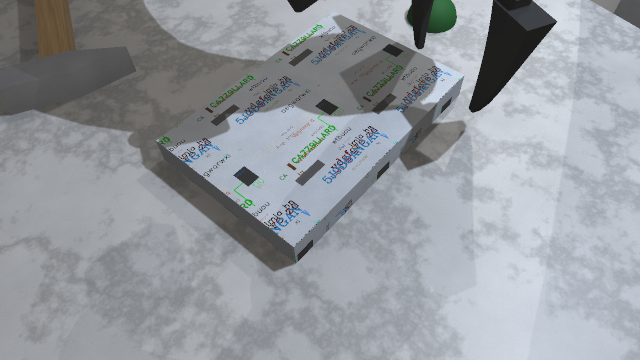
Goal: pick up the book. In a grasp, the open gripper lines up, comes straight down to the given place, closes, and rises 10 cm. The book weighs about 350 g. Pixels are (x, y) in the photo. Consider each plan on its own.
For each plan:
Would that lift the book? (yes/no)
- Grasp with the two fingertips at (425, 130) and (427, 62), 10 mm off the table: no
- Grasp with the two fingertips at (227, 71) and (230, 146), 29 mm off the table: no
